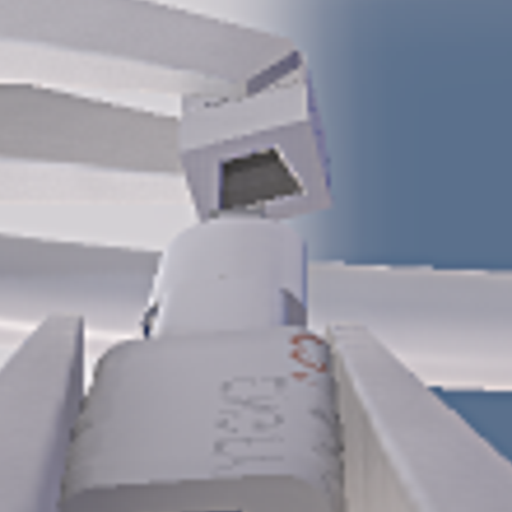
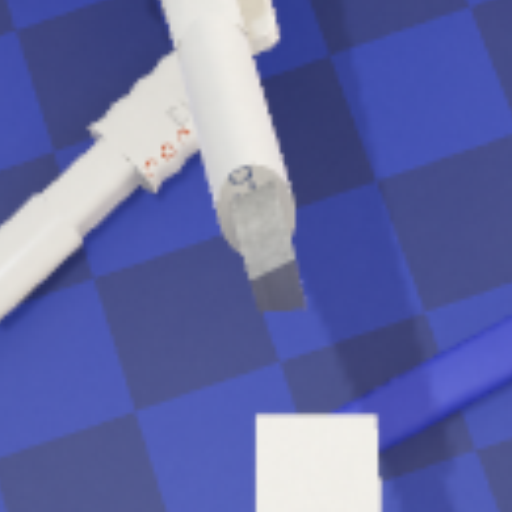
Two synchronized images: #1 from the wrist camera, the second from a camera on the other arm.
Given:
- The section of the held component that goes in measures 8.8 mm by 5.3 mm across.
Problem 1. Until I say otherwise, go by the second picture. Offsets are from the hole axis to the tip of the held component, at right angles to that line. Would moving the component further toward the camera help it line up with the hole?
No
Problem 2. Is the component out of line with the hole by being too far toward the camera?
Yes
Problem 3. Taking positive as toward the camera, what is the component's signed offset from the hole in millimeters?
+1.2 mm
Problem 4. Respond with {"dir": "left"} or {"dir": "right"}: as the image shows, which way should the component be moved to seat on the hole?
{"dir": "right"}
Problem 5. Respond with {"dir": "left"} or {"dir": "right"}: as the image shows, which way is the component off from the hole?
{"dir": "left"}
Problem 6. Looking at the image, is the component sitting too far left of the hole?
Yes
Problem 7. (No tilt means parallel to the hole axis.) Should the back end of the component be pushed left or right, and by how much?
Right, 12°
